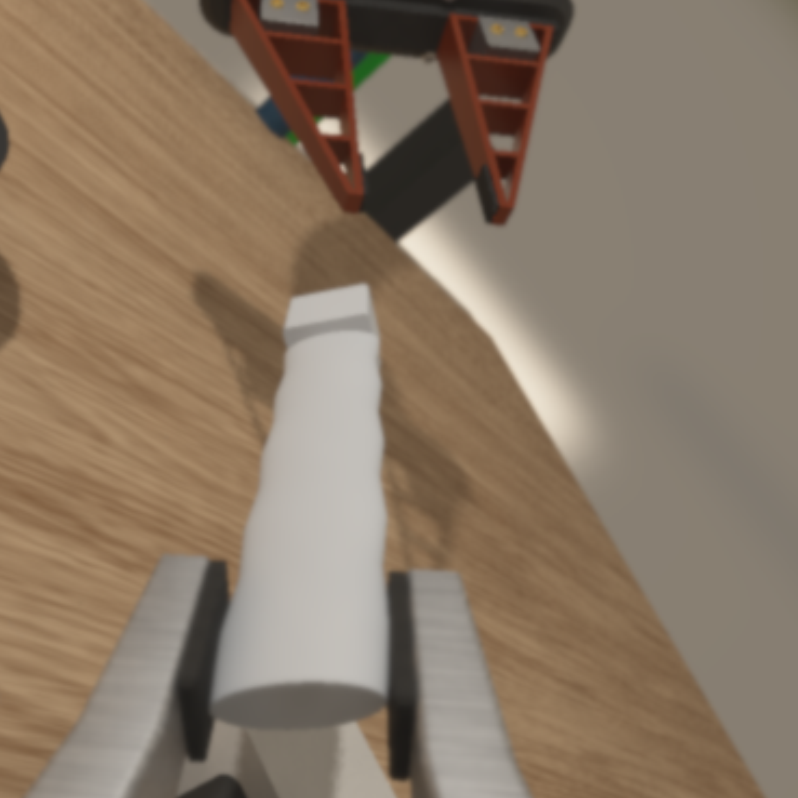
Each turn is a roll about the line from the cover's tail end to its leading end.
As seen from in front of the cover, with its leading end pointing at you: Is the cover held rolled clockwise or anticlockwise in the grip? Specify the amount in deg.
clockwise, 13.4°
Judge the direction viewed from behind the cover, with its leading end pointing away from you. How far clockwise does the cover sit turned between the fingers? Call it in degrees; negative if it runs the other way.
-13.4
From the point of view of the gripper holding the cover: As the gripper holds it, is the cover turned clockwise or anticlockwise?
anticlockwise
